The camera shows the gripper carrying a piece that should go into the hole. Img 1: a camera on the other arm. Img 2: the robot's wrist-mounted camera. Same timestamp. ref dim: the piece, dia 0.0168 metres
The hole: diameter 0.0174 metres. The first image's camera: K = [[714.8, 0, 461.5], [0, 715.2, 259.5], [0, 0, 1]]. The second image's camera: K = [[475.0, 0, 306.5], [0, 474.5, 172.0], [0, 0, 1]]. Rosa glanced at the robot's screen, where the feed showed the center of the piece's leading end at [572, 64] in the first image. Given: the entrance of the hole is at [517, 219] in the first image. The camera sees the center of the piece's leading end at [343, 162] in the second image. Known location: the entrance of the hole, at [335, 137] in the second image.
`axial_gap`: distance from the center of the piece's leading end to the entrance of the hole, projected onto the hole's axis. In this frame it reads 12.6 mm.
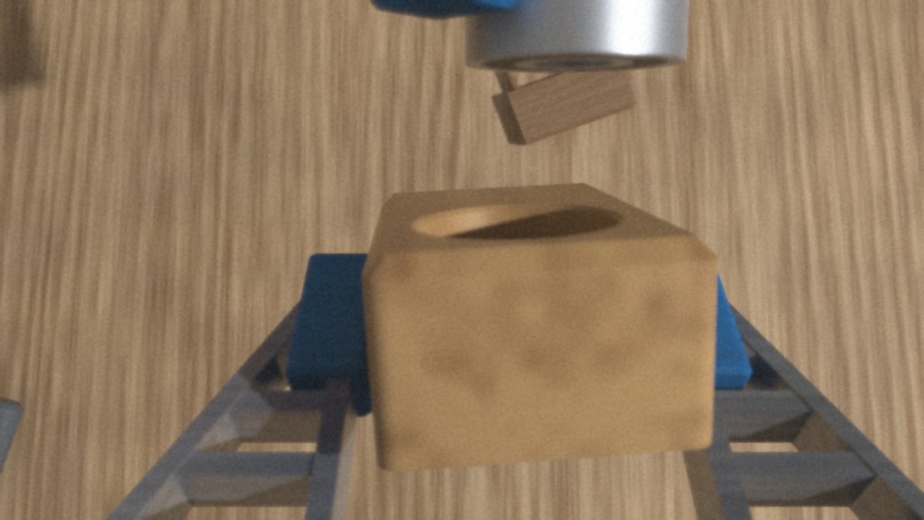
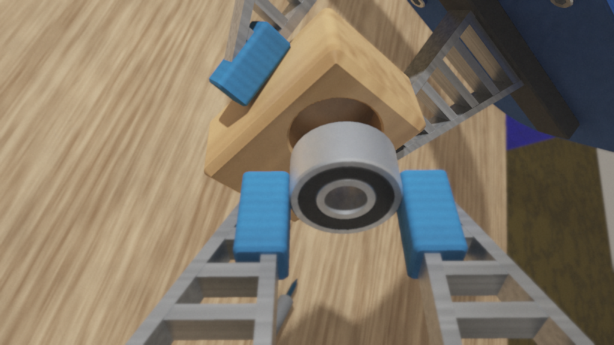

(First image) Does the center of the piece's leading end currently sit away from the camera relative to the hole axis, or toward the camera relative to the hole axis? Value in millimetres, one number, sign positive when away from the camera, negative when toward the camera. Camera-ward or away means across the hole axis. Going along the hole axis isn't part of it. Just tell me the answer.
-3
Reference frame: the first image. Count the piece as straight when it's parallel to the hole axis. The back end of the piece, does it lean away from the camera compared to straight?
Yes
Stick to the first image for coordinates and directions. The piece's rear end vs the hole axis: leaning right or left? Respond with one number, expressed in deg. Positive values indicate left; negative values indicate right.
-2
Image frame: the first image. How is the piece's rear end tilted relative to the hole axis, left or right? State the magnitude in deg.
right, 2°
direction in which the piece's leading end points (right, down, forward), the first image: [0.00, 0.98, 0.17]
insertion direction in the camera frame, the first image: [0.05, 0.97, 0.22]
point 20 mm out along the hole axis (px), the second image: [348, 221]
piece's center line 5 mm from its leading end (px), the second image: [344, 185]
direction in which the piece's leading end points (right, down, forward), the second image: [0.00, -0.71, 0.70]
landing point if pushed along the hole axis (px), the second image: [334, 112]
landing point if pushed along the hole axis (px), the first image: [574, 224]
